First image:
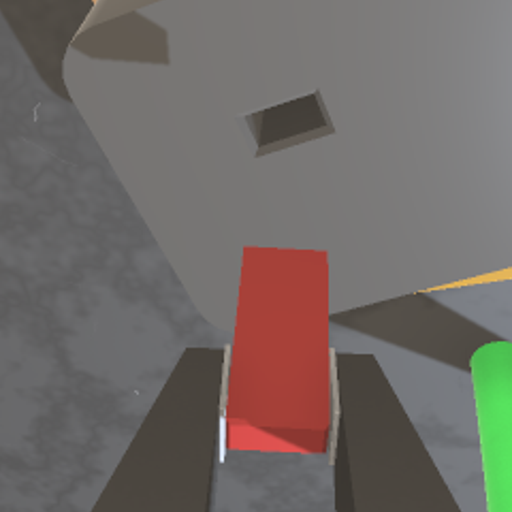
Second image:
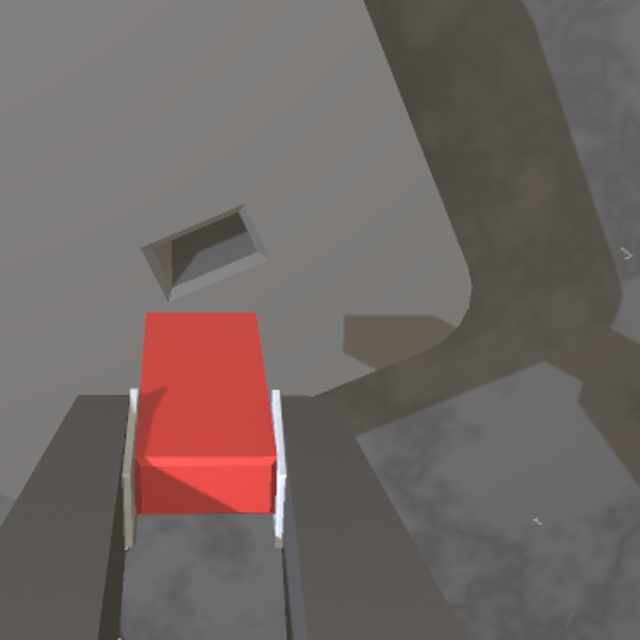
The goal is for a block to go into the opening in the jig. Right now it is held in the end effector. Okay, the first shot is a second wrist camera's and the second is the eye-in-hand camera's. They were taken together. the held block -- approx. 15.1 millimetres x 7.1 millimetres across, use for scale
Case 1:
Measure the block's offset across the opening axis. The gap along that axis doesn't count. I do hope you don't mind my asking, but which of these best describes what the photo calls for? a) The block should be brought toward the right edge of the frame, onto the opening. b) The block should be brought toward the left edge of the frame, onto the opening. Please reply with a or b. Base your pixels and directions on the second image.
a
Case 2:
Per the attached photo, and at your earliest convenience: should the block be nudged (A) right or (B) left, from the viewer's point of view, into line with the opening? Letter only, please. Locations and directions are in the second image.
A
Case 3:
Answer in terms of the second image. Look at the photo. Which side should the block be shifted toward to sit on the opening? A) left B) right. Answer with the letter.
B
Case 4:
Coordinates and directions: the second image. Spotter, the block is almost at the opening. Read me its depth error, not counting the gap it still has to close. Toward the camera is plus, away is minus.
+6 mm
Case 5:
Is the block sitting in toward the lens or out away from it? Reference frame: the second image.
in
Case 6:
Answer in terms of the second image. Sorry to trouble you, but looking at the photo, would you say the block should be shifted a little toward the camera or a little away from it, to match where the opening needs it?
away
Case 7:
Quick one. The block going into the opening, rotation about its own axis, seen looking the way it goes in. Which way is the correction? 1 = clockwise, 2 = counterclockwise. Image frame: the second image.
2
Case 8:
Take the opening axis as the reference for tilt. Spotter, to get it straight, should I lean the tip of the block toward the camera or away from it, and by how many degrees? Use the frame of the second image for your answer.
Toward the camera, 3°
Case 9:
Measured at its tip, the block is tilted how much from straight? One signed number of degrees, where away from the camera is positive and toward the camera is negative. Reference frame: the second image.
+3°
